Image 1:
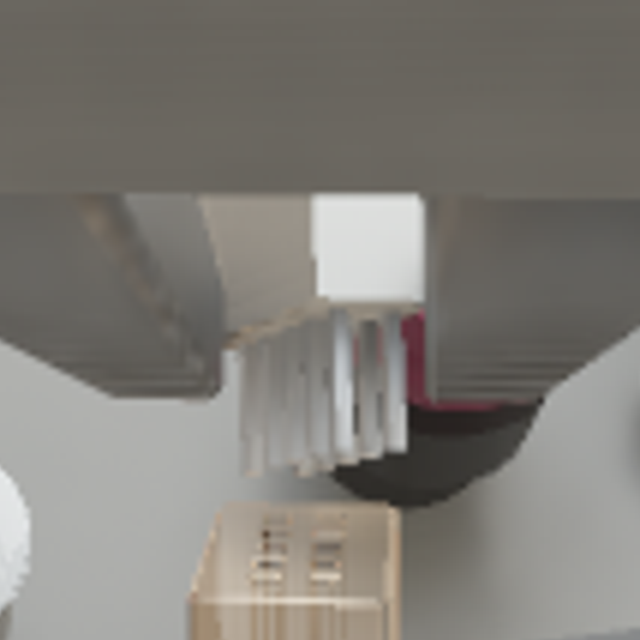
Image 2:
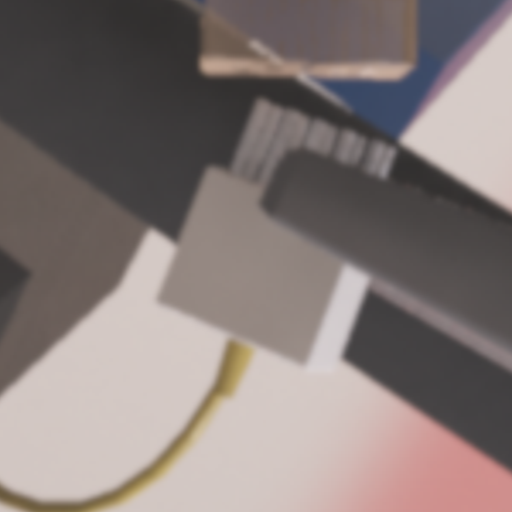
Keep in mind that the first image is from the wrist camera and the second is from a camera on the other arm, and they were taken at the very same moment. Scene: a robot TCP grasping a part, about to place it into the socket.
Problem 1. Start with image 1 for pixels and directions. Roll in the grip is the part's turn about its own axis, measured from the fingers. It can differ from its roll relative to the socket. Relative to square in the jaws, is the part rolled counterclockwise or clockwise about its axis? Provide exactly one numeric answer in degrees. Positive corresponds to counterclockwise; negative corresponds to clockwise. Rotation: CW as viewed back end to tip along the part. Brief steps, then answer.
Across its tip, its midline runs from (288, 463) to (355, 463)
Square in the fingers, that would run from (285, 465) to (358, 461)
So it's rolled about 26° counterclockwise
Final answer: 26

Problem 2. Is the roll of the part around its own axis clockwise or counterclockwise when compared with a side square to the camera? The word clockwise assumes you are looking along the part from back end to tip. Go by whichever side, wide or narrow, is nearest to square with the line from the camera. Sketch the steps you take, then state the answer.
Across its tip, its midline runs from (288, 463) to (355, 463)
Square to the camera, that would run from (285, 465) to (358, 461)
So it's rolled about 24° counterclockwise
Final answer: Counterclockwise

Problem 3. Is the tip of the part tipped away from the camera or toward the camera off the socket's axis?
Toward

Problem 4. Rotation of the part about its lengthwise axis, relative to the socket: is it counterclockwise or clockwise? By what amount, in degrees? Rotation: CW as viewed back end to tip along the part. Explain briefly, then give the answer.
Across its tip, its midline runs from (288, 463) to (355, 463)
Matched to the socket, that would run from (285, 465) to (358, 461)
So it's rolled about 27° counterclockwise
Final answer: Counterclockwise, 27°

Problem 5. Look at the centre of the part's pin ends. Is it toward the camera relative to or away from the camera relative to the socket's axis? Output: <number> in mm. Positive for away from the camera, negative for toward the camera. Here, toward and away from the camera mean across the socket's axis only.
-2.3

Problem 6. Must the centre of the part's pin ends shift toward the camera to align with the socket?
No

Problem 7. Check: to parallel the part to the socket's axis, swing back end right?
Yes
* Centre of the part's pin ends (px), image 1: (321, 463)
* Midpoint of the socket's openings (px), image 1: (299, 547)
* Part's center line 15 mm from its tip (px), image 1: (311, 224)
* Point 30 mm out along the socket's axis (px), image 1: (297, 68)
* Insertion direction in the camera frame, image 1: [-0.01, 0.98, 0.20]
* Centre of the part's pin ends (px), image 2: (326, 124)
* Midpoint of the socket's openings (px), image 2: (306, 69)
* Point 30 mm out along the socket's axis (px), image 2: (297, 354)
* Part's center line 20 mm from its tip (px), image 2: (257, 303)
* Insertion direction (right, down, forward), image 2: [0.01, -0.98, 0.21]
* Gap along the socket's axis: 6.0 mm
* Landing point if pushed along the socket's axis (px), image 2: (327, 69)
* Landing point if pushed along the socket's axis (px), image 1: (321, 556)

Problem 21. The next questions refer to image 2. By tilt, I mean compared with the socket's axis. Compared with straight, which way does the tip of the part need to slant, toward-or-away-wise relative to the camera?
Away from the camera

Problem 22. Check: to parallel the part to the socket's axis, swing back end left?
No

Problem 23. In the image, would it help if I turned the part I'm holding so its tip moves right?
No
